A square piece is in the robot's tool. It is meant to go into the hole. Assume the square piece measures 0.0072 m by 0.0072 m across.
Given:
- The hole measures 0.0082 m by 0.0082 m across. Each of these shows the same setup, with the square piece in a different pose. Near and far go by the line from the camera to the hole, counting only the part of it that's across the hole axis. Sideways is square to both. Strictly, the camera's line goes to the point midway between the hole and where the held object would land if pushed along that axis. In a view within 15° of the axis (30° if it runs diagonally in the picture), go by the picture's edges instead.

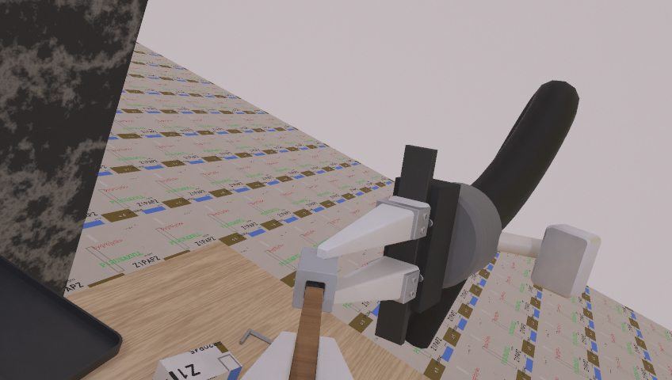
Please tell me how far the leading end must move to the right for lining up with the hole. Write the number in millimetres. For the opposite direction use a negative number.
0

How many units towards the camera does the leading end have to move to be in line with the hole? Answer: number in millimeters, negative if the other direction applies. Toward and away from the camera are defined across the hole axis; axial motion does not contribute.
0

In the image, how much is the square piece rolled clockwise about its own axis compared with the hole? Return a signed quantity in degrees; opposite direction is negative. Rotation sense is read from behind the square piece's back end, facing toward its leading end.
0

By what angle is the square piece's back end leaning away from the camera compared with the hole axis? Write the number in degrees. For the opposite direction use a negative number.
0

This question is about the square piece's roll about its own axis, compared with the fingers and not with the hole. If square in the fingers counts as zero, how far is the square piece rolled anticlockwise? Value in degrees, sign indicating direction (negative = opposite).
0

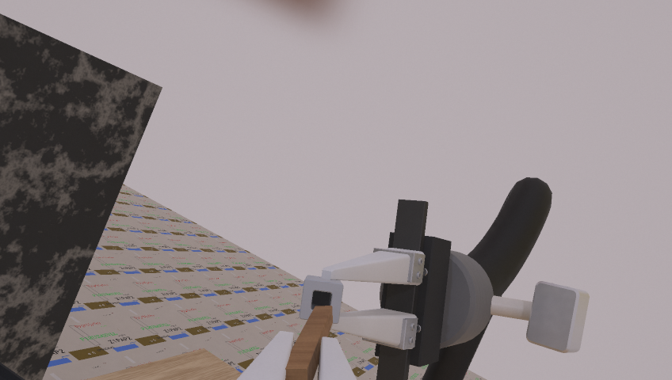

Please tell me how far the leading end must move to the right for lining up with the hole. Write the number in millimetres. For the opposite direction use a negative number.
-1

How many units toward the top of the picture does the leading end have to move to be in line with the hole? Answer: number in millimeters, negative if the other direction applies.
4

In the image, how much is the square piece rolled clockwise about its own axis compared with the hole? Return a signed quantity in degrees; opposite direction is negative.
-10

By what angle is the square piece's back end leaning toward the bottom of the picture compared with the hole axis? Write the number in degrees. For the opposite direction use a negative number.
6

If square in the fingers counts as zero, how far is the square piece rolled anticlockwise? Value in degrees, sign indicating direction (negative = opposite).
10

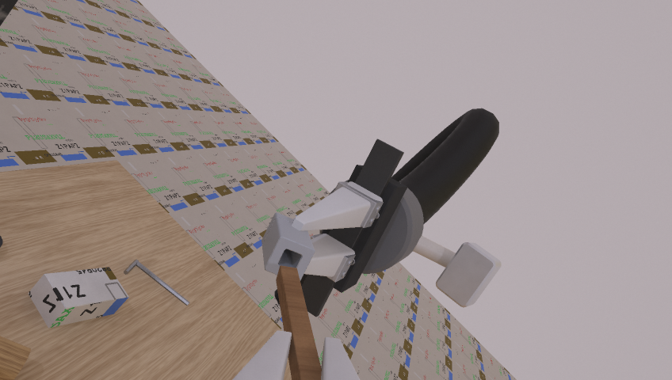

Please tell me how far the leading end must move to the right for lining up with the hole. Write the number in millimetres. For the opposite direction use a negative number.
3

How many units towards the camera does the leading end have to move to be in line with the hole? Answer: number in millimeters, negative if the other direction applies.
-2

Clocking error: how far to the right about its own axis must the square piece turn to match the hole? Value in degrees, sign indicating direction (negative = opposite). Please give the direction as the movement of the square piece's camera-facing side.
11

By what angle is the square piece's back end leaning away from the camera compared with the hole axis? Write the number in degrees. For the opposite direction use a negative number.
6

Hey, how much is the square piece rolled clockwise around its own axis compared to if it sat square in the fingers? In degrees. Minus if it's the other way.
9

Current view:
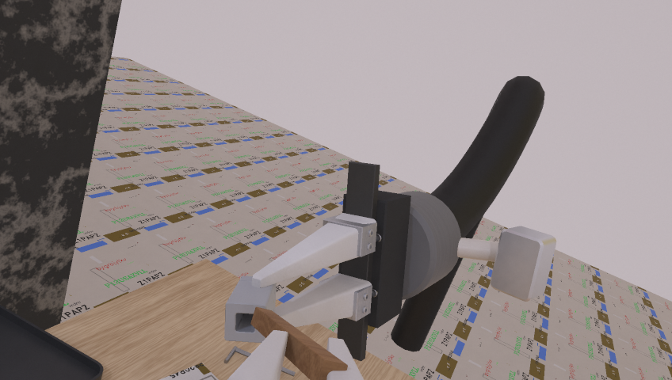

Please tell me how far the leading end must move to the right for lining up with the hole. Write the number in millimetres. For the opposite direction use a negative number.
-5

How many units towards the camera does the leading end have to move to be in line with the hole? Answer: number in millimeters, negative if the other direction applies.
-9

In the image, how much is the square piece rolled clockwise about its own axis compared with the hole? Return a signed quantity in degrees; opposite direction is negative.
16

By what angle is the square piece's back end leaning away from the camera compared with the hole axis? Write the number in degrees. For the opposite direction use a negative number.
-19

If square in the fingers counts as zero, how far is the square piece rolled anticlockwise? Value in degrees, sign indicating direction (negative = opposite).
-9

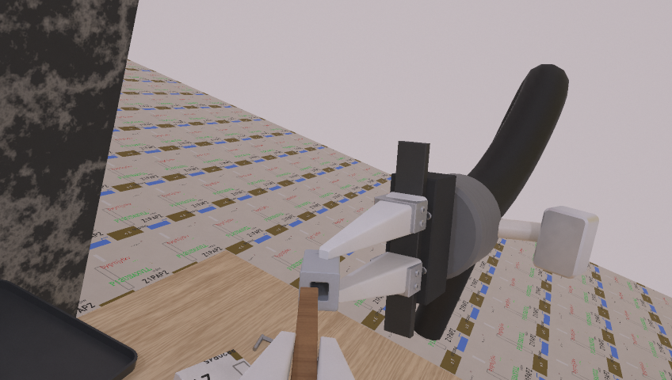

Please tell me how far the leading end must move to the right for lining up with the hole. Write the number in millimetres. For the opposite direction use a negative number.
4

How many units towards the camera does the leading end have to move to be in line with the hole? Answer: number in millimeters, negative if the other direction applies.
-2

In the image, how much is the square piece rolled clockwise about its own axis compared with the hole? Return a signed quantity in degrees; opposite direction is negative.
0

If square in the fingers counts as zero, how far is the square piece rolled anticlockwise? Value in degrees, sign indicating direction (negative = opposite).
5

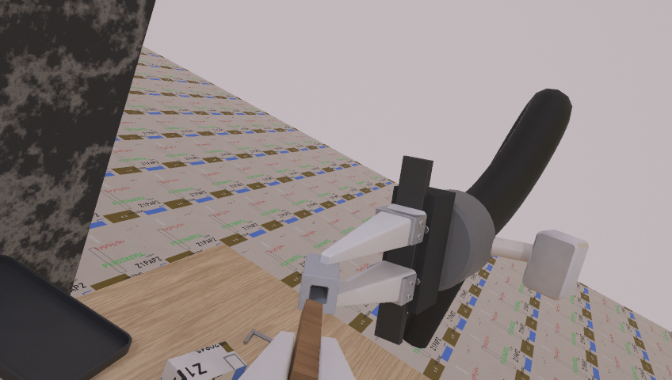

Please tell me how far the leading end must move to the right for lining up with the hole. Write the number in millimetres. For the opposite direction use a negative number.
2

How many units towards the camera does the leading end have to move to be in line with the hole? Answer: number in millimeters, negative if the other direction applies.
-2

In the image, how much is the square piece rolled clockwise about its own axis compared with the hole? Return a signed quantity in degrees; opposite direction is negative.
12

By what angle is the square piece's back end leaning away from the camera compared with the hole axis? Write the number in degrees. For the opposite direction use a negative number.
-7

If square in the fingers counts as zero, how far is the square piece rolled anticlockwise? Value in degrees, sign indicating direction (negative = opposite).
-12

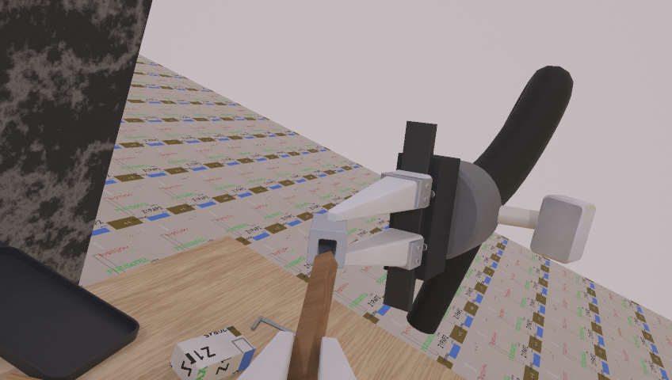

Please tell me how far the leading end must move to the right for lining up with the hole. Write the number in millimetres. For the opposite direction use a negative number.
-1

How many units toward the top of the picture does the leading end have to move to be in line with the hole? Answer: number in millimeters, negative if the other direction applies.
-2

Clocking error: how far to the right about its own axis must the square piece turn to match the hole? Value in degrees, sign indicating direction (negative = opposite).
29

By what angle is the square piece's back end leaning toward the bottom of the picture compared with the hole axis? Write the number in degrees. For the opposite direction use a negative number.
21

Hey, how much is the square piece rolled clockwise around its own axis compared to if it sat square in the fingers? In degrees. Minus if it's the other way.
-31

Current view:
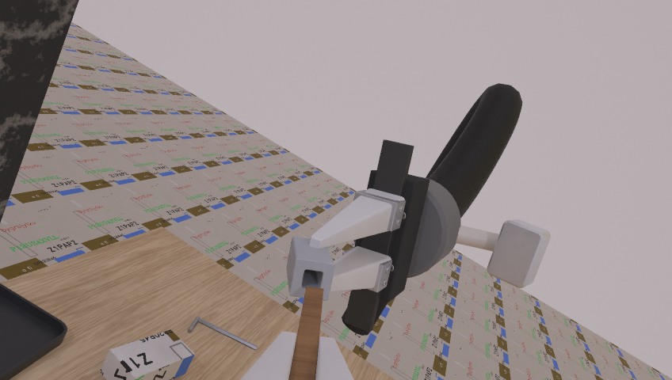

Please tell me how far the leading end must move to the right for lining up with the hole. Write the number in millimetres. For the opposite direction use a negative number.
1

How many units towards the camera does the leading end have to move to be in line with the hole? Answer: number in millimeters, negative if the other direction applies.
2

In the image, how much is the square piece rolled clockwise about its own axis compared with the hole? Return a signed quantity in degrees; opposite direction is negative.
-3

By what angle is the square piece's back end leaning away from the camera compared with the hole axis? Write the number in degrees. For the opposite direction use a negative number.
-3

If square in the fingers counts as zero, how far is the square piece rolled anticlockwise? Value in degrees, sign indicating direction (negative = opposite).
0
